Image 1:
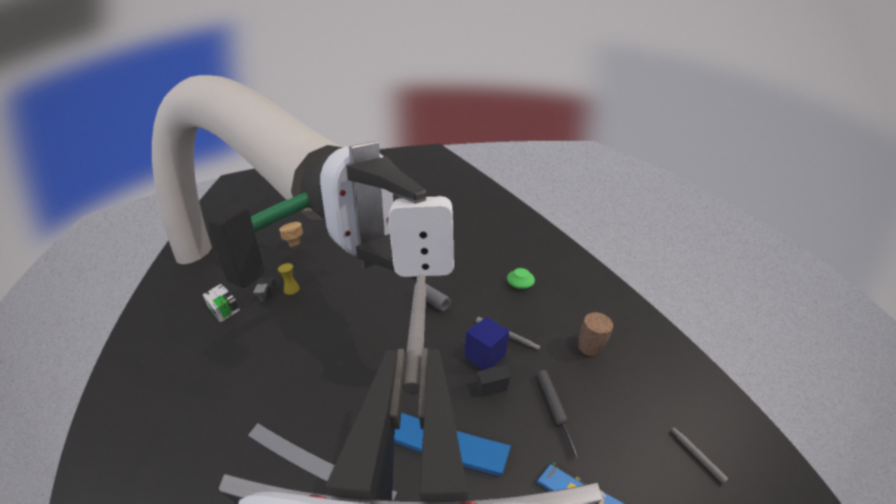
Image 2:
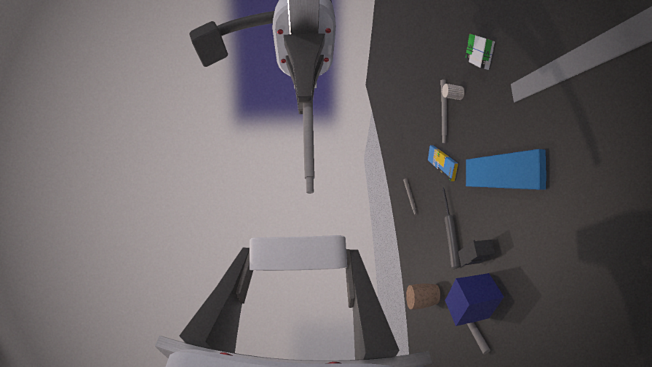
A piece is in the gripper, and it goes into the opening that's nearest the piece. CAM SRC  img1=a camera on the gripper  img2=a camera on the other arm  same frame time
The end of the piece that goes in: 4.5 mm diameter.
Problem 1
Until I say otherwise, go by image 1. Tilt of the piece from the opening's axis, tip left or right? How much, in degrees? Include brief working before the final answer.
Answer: Tip at (421, 277)
50 mm back along its center line: (416, 337)
If it were straight, that would be at (416, 337)
The difference has a component of 0.0 px right
At about 2.29 px/mm, that's 0.0 / 2.29 = 0.0 mm
Its back end leans asin(0.0 / 50) = 0° that way
=> 0 deg

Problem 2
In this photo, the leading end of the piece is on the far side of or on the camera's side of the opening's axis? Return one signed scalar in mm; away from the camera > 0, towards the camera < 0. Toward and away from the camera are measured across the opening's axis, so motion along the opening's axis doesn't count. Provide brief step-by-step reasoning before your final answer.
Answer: Image 1: tip at (421, 277), opening at (424, 251)
Image 2: tip at (310, 192), opening at (309, 241)
Let g be the gap along the axis, d the offset away from image 1's camera, and s the offset to the right in image 1
s ≈ -0.4 mm
In image 1 it looks 14.8 mm out along the axis: 0.46 g + 0.89 d = 14.8
In image 2 it looks 28.7 mm out along the axis: 0.99 g + 0.02 d - 0.12 s = 28.7
Solving: g = 28.9 mm, d = 1.7 mm
=> 1.7

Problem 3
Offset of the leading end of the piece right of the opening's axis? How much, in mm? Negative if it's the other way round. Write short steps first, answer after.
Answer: Tip at (421, 277), opening at (424, 251)
Gap along the axis ≈ 28.8 mm
Pushed straight in, it lands at (423, 253)
Its miss has a component of 0.7 px left
Scale that way ≈ 1.58 px/mm
Offset = 0.7 / 1.58 = 0.4 mm
=> -0.4
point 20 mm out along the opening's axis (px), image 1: (422, 267)
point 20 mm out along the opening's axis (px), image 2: (307, 207)
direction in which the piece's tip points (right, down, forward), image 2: [0.05, 0.94, -0.35]
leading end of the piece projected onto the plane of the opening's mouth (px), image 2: (311, 241)
